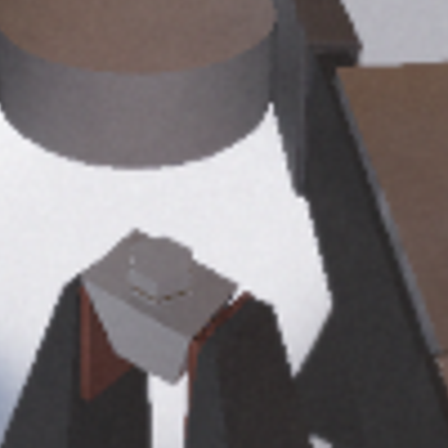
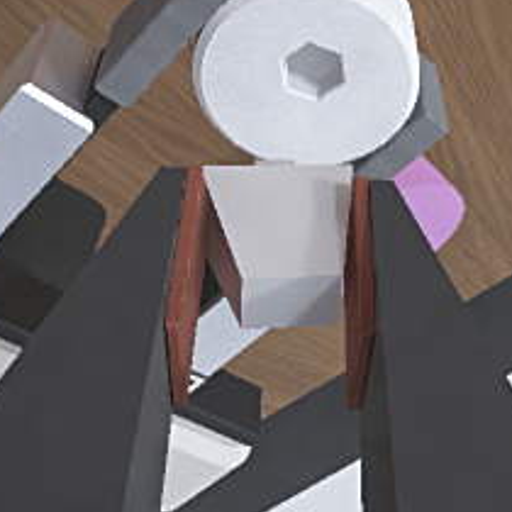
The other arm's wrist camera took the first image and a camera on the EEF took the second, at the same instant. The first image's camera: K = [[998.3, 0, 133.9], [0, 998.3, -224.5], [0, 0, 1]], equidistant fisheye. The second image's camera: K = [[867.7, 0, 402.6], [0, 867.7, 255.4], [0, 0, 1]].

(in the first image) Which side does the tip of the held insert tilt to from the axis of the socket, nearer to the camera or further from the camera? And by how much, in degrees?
nearer, 11°
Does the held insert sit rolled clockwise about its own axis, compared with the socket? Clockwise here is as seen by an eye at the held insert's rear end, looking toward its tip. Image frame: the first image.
no
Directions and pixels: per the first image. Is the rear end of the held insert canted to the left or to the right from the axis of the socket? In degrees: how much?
0°
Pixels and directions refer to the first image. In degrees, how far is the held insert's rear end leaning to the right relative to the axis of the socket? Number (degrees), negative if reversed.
0
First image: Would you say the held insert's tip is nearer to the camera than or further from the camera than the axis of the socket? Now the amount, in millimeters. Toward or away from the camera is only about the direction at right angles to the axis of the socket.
nearer, 5 mm
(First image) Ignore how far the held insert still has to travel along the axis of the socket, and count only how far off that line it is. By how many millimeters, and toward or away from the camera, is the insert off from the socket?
5 mm toward the camera.
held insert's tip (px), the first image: (161, 258)
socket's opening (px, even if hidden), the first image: (141, 93)
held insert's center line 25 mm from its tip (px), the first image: (159, 343)
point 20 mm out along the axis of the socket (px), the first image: (140, 197)
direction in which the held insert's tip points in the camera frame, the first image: [0.00, -0.92, -0.38]
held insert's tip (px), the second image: (272, 185)
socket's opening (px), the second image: (313, 72)
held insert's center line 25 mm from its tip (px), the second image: (289, 283)
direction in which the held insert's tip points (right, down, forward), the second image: [-0.20, -0.59, 0.78]
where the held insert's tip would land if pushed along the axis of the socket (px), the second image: (277, 80)
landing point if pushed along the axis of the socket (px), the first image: (165, 111)
